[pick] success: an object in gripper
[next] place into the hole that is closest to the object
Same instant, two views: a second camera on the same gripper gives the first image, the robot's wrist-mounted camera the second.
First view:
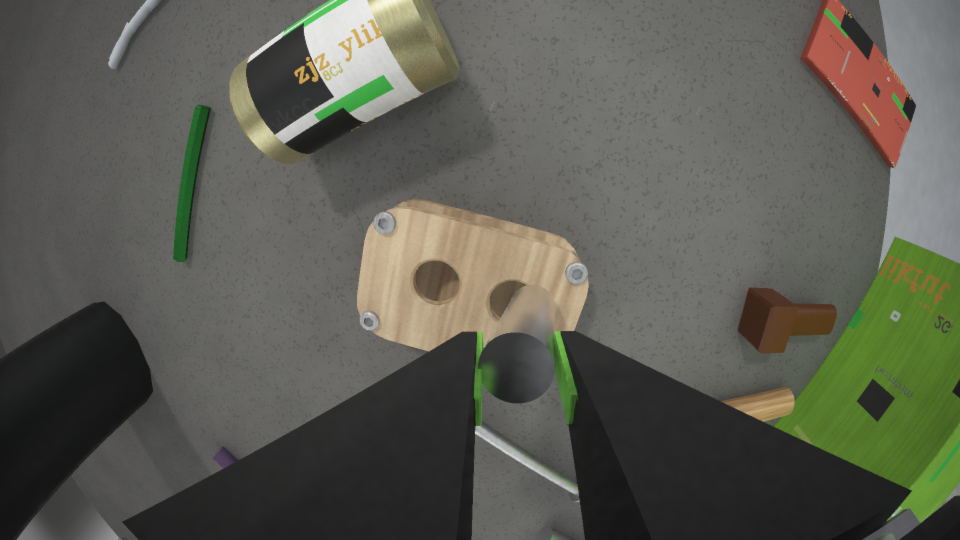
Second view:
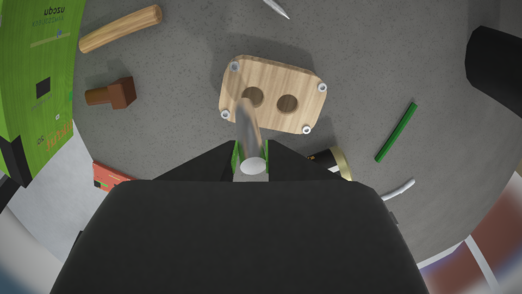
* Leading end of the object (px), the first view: (532, 306)
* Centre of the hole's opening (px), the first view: (512, 304)
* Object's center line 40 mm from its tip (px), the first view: (520, 353)
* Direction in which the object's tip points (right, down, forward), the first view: [0.15, -0.12, 0.98]
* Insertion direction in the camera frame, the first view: [0.06, -0.32, 0.95]
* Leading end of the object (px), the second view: (243, 106)
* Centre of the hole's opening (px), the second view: (252, 97)
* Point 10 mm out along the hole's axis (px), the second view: (252, 103)
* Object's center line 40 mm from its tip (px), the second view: (251, 153)
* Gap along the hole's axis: 7.4 mm
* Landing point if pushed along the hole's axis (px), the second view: (244, 101)
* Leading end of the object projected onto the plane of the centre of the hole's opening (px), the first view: (531, 296)
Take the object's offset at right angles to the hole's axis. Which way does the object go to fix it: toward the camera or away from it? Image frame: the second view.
Toward the camera, 2.9 mm.
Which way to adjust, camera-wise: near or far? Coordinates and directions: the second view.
Near.
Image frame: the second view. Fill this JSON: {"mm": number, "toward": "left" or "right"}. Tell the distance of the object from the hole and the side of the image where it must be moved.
{"mm": 5.3, "toward": "right"}
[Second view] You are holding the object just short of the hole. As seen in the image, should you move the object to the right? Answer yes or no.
Yes
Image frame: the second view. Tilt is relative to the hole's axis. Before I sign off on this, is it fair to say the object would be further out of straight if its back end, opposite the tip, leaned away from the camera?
Yes
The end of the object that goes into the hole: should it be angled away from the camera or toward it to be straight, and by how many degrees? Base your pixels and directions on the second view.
Away from the camera, 11.3°
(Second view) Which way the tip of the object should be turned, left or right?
It should be turned to the right.
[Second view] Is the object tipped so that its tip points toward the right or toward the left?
Its tip points toward the left.
